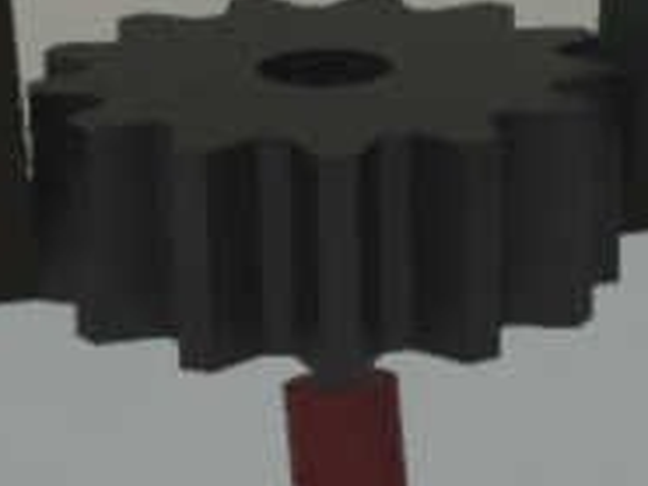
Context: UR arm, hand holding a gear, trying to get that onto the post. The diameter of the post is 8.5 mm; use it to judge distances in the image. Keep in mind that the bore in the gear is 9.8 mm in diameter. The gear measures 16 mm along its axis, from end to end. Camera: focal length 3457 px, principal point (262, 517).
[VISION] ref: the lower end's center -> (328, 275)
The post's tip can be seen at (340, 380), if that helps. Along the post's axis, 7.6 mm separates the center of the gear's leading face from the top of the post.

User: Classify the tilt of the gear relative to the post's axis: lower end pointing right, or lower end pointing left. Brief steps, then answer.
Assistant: Lower end at (328, 275)
10 mm back along its center line: (325, 143)
If it were straight, that would be at (316, 139)
The difference has a component of 9.3 px right
At about 13.94 px/mm, that's 9.3 / 13.94 = 0.7 mm
Its tail end leans asin(0.7 / 10) = 4° that way, so its lower end points left
Answer: Left
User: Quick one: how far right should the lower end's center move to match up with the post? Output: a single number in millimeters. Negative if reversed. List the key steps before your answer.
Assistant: Lower end at (328, 275), post at (340, 380)
Gap along the axis ≈ 7.6 mm
Pushed straight on, it lands at (337, 376)
Its miss has a component of 1.7 px left
Scale that way ≈ 13.68 px/mm
Offset = 1.7 / 13.68 = 0.1 mm
Answer: 0.1
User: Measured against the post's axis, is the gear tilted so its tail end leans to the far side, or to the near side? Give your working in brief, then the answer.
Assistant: If it were straight, the gear would be seen about 79° from end-on
It's seen about 71° from end-on
Its tail end leans 79 - 71 = 8° to the near side, so its lower end points to the far side
Answer: Near side
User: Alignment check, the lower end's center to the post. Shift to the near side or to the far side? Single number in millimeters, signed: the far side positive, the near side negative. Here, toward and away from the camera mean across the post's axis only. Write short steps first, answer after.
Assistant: Lower end at (328, 275), post at (340, 380)
Gap along the axis ≈ 7.6 mm
Pushed straight on, it lands at (337, 376)
Its miss has a component of 4.1 px to the far side
Scale that way ≈ 3.09 px/mm
Offset = 4.1 / 3.09 = 1.3 mm
Answer: -1.3
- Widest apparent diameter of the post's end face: 116 px
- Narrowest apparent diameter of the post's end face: 26 px
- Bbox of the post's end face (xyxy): [282, 366, 398, 394]
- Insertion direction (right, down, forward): [0.10, 0.96, 0.26]
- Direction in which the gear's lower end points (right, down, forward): [0.03, 0.92, 0.40]
